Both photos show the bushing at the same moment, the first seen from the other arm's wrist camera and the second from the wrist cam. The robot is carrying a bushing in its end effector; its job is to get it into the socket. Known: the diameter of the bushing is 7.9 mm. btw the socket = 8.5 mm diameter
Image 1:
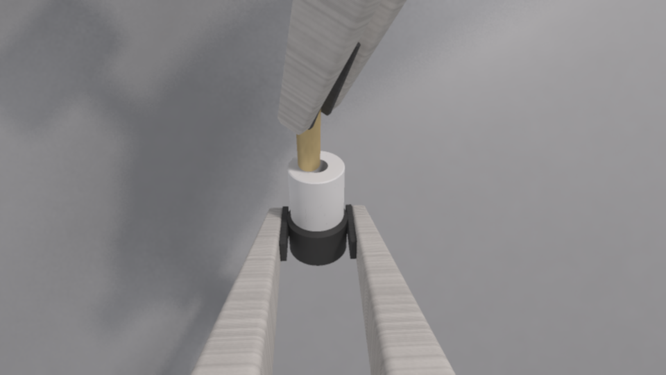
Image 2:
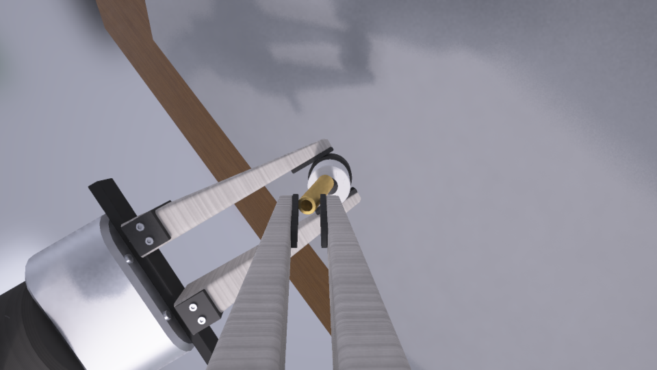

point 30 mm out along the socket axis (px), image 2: (327, 199)
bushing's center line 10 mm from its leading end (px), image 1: (308, 143)
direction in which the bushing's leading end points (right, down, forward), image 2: [0.26, -0.32, 0.91]
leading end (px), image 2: (325, 182)
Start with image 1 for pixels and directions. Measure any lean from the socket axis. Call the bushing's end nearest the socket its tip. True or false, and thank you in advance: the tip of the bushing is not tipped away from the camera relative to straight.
False
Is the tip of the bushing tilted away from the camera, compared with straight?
Yes
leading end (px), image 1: (308, 162)
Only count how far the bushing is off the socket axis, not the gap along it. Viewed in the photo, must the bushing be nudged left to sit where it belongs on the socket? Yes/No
No
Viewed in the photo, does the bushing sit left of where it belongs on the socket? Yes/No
Yes
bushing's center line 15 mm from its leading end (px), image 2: (316, 193)
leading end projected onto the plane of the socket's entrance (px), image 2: (325, 182)
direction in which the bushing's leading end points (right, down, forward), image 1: [-0.03, 0.59, 0.81]
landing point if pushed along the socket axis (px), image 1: (309, 166)
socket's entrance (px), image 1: (316, 165)
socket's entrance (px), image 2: (329, 186)
